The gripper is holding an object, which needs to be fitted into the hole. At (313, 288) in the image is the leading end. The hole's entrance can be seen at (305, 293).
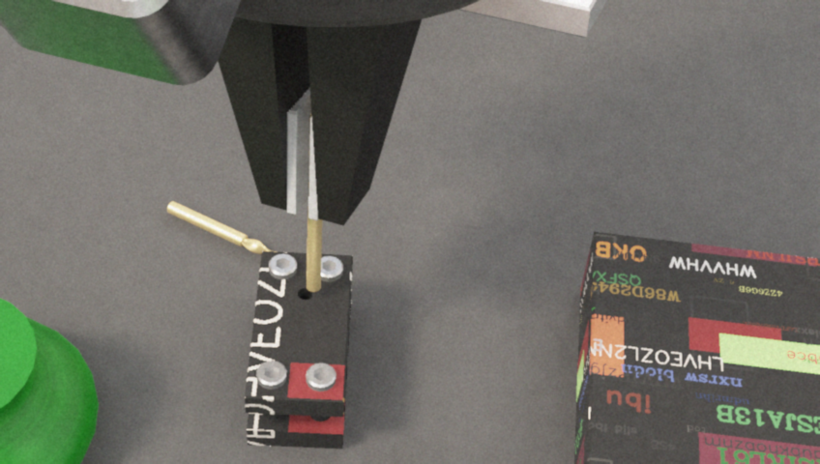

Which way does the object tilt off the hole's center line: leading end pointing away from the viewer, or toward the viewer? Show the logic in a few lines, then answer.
Leading end at (313, 288)
10 mm back along its center line: (314, 253)
If it were straight, that would be at (313, 259)
The difference has a component of 7.0 px away from the viewer
At about 3.44 px/mm, that's 7.0 / 3.44 = 2.0 mm
Its top leans asin(2.0 / 10) = 12° that way, so its leading end points toward the viewer
Final answer: toward
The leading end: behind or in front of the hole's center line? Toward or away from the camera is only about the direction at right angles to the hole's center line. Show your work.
Leading end at (313, 288), hole at (305, 293)
Gap along the axis ≈ 2.9 mm
Pushed straight in, it lands at (313, 296)
Its miss has a component of 2.7 px toward the viewer
Scale that way ≈ 3.42 px/mm
Offset = 2.7 / 3.42 = 0.8 mm
Final answer: in front
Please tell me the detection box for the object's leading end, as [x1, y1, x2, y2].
[306, 283, 320, 292]
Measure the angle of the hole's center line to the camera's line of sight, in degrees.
39°
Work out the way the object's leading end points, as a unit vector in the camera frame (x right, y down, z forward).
[-0.06, 0.80, 0.60]
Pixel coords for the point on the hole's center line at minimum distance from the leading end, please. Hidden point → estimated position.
(305, 285)
